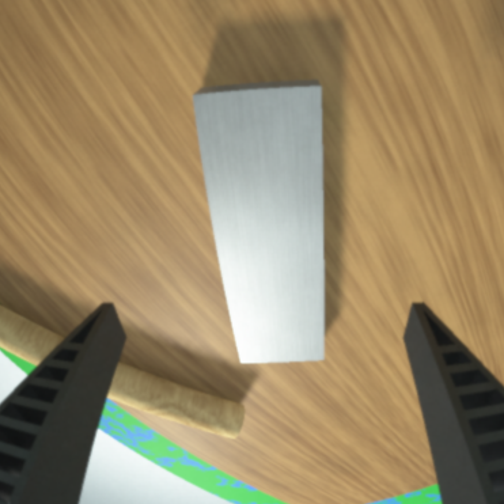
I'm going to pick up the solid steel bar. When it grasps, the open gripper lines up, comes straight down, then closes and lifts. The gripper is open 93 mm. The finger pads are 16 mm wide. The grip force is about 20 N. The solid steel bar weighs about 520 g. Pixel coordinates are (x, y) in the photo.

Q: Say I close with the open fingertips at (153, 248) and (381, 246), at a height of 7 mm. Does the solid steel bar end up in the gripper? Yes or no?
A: Yes
